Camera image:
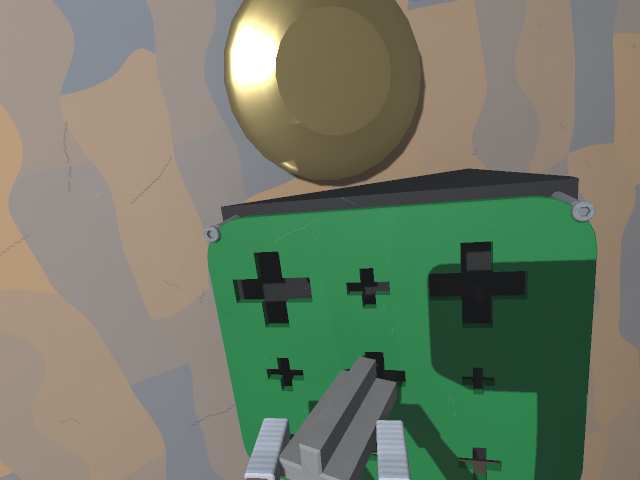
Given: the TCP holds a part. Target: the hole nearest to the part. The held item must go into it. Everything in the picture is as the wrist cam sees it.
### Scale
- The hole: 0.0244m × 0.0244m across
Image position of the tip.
x=369, y=382

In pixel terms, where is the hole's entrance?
x=376, y=377

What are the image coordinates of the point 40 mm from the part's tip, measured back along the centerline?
x=327, y=453

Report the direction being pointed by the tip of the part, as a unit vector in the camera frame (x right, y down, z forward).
[0.45, -0.28, 0.85]

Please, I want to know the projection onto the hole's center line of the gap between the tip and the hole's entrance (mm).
4.2 mm

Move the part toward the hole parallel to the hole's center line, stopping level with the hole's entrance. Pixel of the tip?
x=370, y=376

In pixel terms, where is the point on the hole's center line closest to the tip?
x=375, y=383

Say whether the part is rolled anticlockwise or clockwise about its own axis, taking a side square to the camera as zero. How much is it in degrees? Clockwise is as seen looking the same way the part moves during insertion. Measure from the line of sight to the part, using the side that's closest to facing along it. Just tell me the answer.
Anticlockwise, 26.7°

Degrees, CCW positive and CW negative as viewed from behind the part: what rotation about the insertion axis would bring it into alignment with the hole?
2.8°

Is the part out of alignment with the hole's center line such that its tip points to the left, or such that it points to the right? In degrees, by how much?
Right, 13.6°

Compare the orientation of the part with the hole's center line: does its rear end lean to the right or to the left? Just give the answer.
Left
